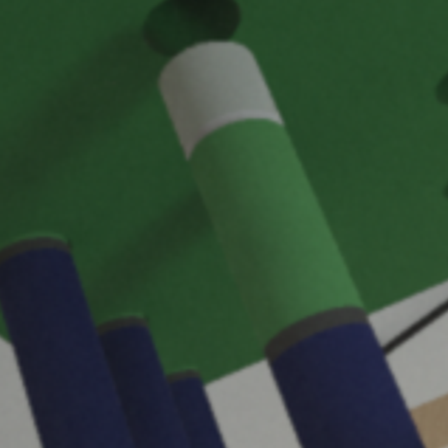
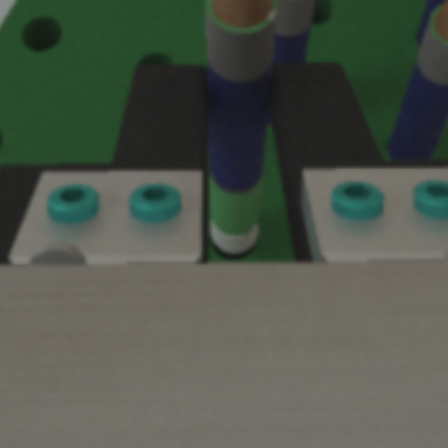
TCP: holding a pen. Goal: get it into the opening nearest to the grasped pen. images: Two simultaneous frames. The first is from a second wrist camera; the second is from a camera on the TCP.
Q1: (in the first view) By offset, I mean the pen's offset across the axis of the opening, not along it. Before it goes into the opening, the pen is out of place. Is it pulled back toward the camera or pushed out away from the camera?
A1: Pulled back

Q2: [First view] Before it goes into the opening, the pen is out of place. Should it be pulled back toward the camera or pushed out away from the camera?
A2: Pushed out

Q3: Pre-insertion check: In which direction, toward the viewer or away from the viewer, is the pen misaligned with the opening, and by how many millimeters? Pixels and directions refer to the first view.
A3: Toward the viewer, 1.3 mm
